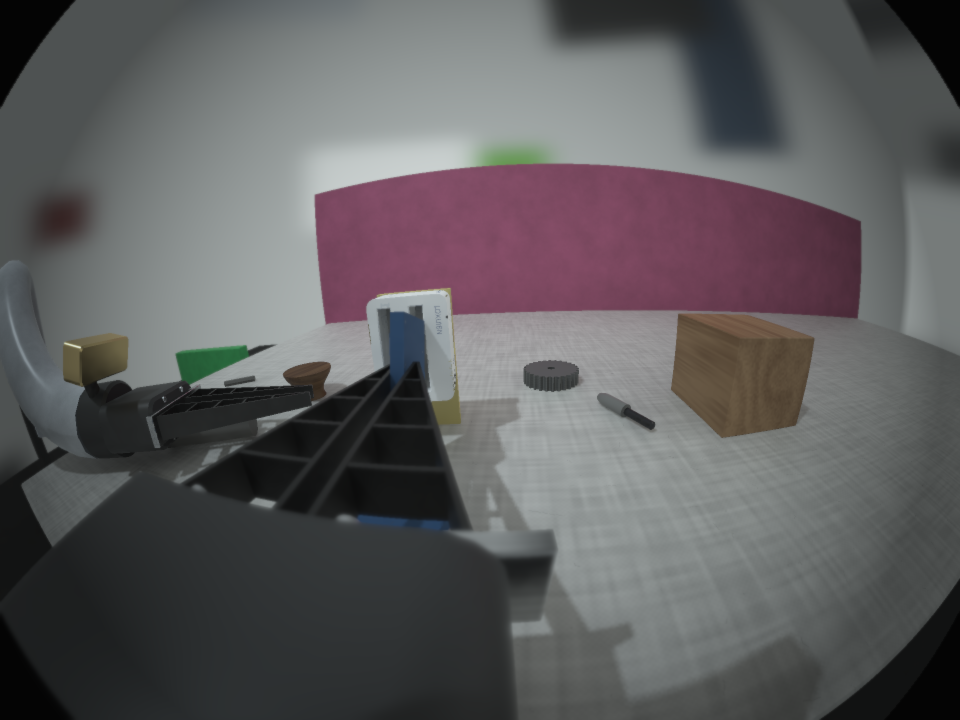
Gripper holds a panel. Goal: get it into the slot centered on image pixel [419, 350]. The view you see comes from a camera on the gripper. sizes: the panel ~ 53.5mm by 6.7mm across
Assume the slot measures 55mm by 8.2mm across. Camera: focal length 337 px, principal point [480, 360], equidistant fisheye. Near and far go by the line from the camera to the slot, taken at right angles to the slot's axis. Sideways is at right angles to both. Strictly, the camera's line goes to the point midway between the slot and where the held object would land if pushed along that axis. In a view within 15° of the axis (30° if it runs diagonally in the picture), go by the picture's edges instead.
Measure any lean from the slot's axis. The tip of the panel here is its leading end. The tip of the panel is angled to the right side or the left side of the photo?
It is angled to the right side.
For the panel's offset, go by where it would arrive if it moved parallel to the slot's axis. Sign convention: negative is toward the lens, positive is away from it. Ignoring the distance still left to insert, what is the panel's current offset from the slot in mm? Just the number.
6.2
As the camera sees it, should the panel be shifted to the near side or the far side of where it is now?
the near side
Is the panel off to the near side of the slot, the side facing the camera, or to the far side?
far
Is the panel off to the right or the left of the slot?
It's off to the right.
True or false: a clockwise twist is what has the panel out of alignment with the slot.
True
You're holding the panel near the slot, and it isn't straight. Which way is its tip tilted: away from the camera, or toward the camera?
away
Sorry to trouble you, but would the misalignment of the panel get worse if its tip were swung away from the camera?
Yes
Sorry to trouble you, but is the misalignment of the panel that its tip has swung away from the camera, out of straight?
Yes
